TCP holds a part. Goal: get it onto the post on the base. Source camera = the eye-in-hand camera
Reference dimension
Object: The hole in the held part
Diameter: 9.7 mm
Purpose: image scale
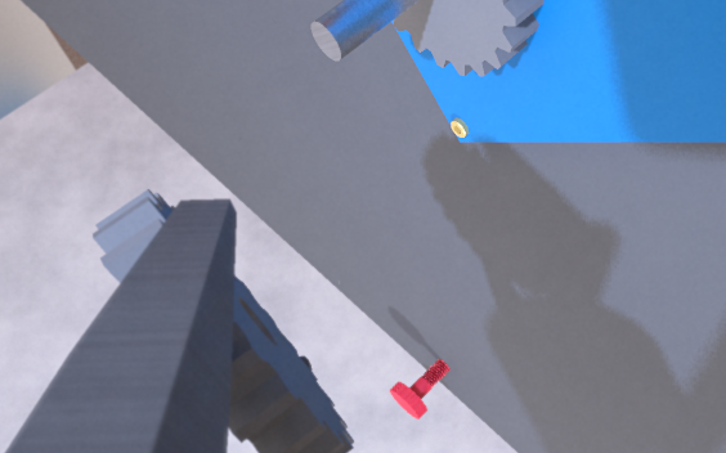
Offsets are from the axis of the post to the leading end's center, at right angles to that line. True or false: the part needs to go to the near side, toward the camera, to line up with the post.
False
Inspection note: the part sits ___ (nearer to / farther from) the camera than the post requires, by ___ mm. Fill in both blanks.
Nearer to, 22 mm
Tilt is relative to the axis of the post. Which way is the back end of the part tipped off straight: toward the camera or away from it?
The back end is tipped away from the camera.
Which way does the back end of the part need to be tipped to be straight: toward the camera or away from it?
The back end needs to be tipped toward the camera.
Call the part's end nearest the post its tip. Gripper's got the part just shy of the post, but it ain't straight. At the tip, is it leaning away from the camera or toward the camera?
Toward
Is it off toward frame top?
No
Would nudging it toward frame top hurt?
No
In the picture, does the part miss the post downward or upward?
It misses downward in the picture.
